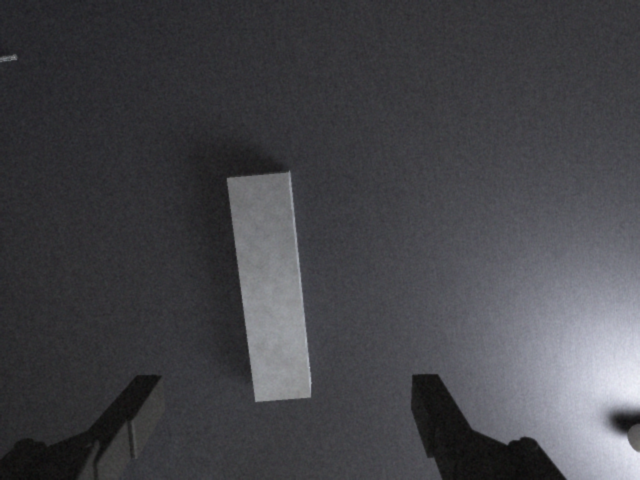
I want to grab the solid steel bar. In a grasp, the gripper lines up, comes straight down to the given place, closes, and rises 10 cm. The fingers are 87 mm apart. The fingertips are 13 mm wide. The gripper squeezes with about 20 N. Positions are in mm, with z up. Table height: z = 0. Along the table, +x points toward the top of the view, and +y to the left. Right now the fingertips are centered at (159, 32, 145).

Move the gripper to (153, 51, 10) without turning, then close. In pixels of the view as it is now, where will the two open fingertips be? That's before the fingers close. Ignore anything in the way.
(203, 290) and (341, 289)

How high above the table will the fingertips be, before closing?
10 mm

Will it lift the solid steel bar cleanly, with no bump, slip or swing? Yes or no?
Yes

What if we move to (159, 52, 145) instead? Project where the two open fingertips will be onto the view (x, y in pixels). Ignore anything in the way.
(108, 392) and (355, 391)

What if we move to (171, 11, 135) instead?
(226, 348) and (463, 348)

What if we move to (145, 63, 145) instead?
(80, 426) and (323, 425)

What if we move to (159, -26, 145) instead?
(329, 392) and (576, 391)

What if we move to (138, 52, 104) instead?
(152, 386) and (348, 386)

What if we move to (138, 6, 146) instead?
(239, 447) and (481, 447)

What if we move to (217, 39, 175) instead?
(84, 253) and (414, 252)

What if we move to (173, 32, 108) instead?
(189, 316) and (396, 316)
